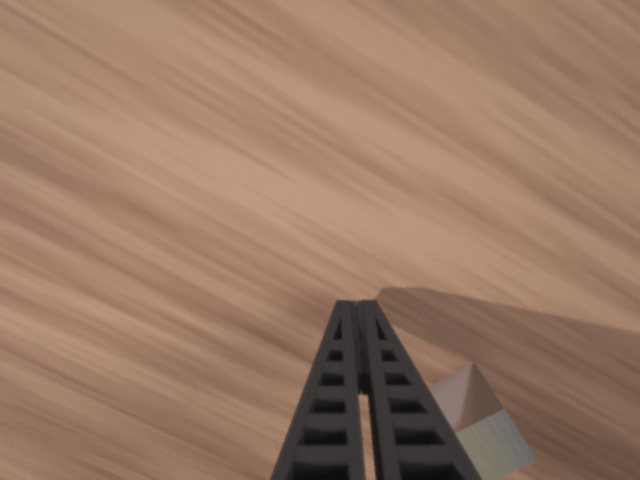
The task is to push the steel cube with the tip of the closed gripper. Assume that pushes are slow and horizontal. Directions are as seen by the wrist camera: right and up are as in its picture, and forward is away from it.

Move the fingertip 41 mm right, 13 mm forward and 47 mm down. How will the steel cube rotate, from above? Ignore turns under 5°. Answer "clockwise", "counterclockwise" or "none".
counterclockwise

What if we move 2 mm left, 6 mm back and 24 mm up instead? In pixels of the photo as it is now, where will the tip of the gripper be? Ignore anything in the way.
(350, 236)

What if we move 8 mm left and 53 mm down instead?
(331, 472)
